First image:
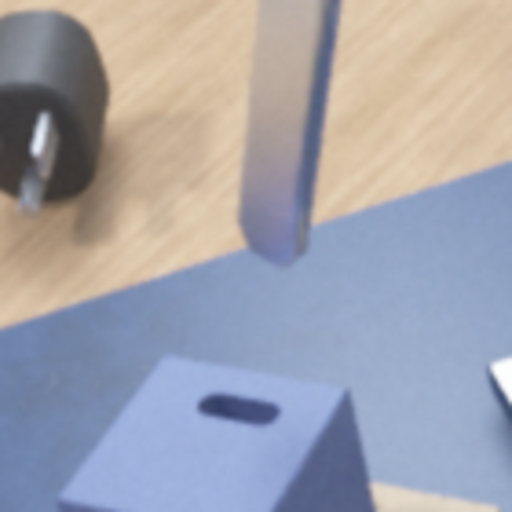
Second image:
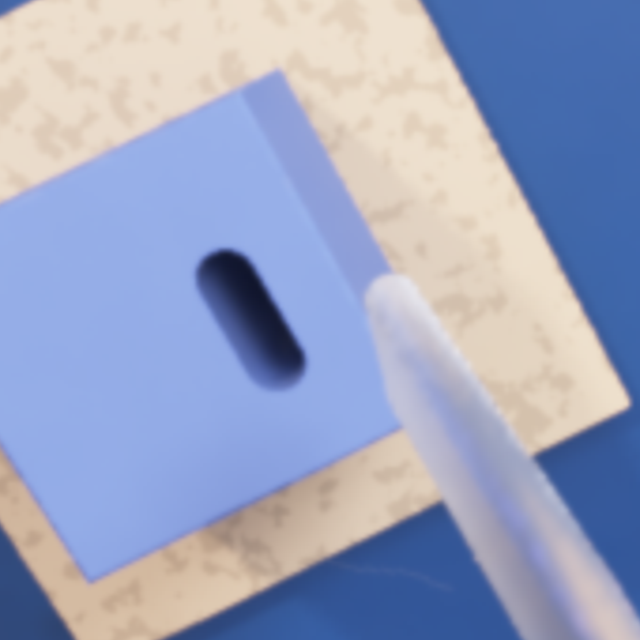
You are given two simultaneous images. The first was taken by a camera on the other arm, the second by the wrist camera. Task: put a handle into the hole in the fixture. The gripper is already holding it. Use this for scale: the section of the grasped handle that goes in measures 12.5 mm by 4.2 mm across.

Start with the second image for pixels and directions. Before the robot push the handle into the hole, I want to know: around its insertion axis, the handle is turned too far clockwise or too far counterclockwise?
Too far clockwise
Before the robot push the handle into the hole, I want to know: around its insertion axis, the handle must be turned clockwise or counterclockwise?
Counterclockwise
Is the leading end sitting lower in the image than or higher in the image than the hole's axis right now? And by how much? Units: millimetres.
higher, 2.2 mm
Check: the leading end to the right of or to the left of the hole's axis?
right
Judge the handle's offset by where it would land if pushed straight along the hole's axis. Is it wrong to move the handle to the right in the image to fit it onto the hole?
Yes
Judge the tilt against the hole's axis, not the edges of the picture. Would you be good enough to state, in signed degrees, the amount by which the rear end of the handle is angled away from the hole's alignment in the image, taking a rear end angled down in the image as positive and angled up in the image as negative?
+11°
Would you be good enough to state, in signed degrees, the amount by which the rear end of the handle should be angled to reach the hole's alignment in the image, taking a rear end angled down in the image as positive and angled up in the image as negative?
-11°
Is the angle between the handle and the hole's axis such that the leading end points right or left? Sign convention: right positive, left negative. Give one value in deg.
-13
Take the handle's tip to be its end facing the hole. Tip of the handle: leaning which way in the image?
Left
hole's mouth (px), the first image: [238, 409]
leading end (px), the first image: [268, 255]
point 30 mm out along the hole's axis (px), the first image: [191, 250]
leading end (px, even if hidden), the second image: [392, 331]
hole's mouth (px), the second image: [251, 321]
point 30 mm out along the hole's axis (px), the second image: [210, 387]
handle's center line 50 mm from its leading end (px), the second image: [561, 602]
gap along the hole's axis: 20.3 mm
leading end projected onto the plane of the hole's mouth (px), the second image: [402, 291]
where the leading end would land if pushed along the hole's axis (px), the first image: [295, 359]
